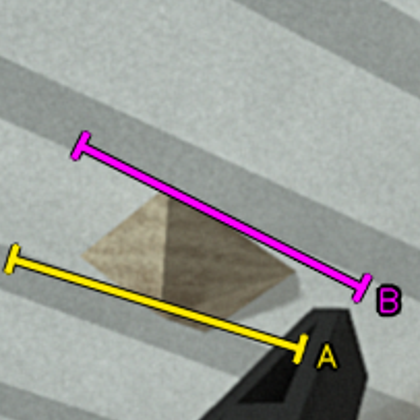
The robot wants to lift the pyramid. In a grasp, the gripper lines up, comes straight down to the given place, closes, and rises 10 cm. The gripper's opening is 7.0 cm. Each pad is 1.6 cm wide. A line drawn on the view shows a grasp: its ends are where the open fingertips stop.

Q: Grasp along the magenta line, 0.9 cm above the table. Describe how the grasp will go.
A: The fingers miss it, and close on air.
